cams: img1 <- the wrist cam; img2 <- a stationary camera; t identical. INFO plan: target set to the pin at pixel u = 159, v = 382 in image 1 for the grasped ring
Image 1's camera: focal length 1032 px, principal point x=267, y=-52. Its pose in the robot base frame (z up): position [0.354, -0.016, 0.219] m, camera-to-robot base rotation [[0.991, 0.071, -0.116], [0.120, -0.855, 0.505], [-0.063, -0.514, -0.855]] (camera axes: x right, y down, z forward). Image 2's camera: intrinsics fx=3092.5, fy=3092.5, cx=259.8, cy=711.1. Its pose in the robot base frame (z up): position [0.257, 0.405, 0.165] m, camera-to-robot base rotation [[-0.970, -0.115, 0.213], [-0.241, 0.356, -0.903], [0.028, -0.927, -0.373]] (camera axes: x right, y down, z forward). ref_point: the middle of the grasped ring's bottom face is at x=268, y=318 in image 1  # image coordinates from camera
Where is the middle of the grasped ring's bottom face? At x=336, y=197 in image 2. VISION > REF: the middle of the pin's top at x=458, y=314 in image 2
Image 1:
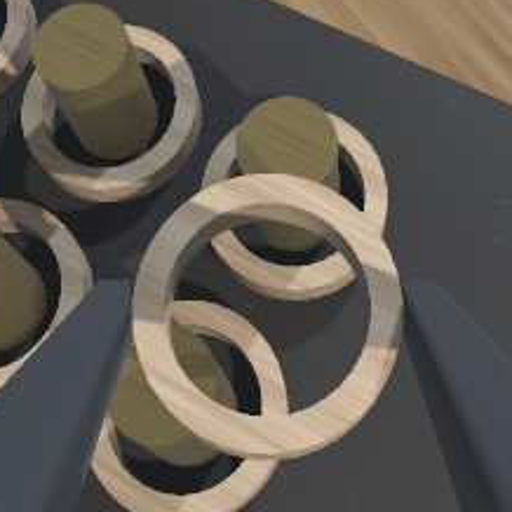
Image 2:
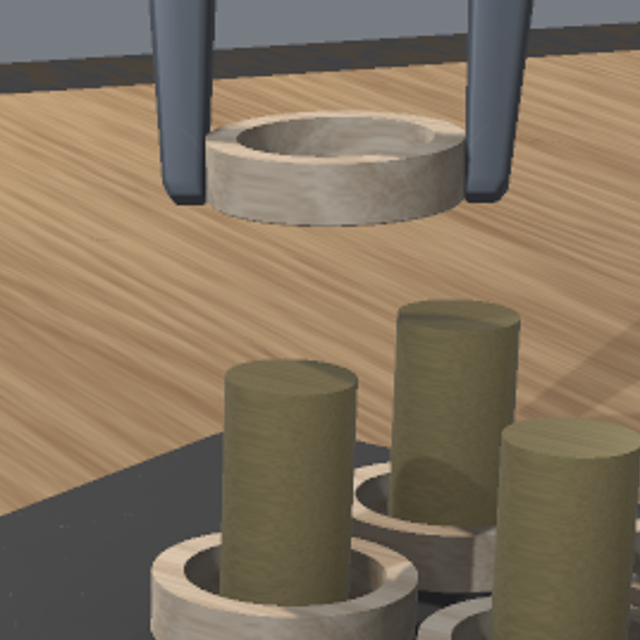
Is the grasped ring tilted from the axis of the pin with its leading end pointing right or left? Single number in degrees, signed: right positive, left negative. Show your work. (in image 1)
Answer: Leading end at x=268, y=318
10 mm back along its center line: x=267, y=300
If it were straight, that would be at x=263, y=301
The difference has a component of 4.0 px right
At about 8.05 px/mm, that's 4.0 / 8.05 = 0.5 mm
Its back end leans asin(0.5 / 10) = 3° that way, so its leading end points left
Answer: -3
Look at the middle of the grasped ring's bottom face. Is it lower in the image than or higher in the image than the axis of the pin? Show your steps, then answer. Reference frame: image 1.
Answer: Leading end at x=268, y=318, pin at x=159, y=382
Gap along the axis ≈ 16.1 mm
Pushed straight on, it lands at x=275, y=341
Its miss has a component of 40.2 px up in the image
Scale that way ≈ 7.35 px/mm
Offset = 40.2 / 7.35 = 5.5 mm
Answer: higher
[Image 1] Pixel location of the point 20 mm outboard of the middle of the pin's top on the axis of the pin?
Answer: x=135, y=358
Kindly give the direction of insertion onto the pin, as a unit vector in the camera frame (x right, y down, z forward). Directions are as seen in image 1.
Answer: [0.06, 0.51, 0.86]
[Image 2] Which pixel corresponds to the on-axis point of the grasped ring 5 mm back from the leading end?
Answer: x=335, y=160
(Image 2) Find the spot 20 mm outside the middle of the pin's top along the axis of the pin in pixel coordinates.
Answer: x=466, y=166
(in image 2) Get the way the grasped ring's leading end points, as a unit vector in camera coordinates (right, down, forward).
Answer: [0.02, 0.93, 0.37]
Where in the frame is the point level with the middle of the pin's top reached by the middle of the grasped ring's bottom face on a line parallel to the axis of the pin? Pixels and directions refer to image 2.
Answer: x=331, y=317
